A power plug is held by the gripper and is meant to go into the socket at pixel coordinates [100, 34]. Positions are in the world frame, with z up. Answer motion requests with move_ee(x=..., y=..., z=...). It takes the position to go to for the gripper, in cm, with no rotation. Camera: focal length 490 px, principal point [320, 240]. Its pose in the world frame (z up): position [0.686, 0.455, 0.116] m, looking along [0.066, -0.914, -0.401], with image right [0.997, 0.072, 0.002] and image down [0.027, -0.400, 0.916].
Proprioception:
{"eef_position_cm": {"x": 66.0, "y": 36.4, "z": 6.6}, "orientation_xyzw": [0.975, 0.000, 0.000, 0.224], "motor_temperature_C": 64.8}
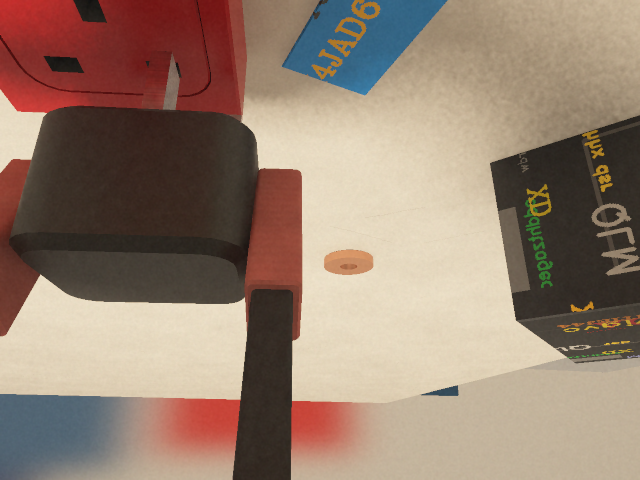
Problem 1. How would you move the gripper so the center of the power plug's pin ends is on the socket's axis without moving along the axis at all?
move_ee(x=64.6, y=37.2, z=6.6)
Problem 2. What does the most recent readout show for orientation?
[0.975, 0.000, 0.000, 0.224]
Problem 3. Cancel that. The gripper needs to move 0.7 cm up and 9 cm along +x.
move_ee(x=75.0, y=36.4, z=7.3)
